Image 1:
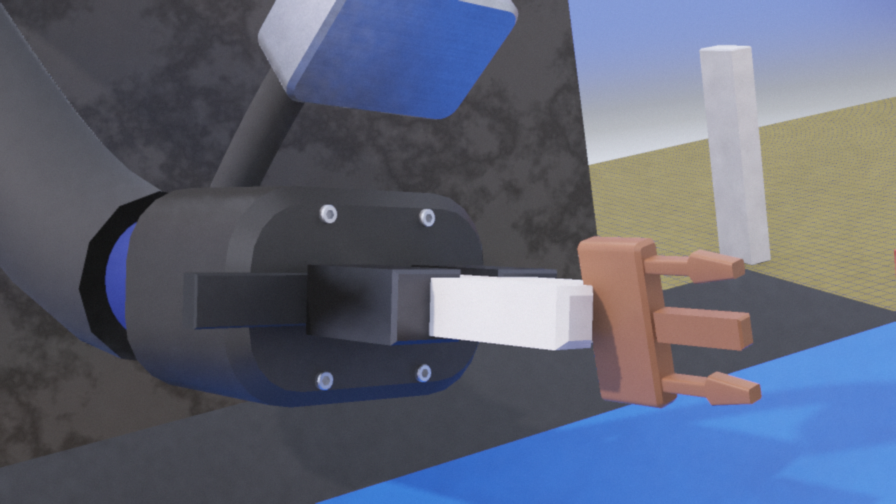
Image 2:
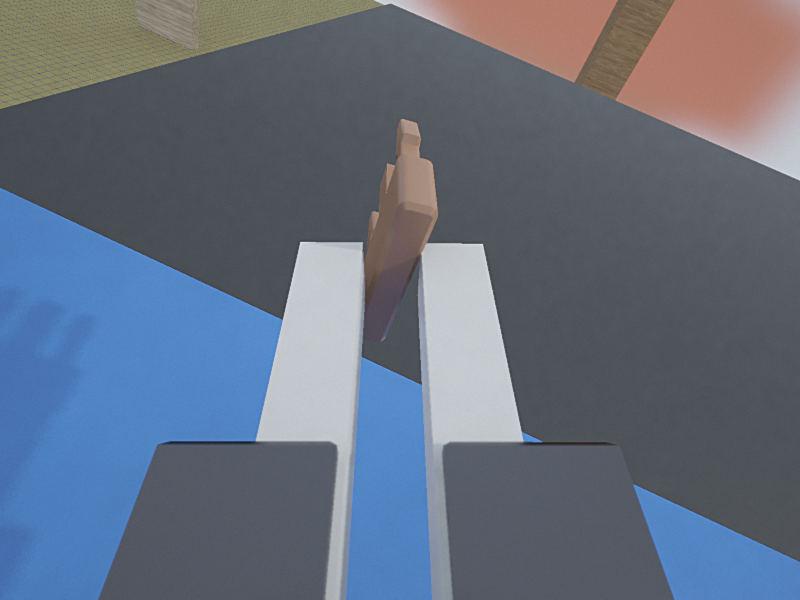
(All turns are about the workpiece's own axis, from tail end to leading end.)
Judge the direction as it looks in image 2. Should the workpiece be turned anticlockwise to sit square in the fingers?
Yes
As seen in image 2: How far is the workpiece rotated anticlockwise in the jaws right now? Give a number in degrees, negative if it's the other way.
-15.6
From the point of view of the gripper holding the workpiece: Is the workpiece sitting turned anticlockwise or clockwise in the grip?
Clockwise
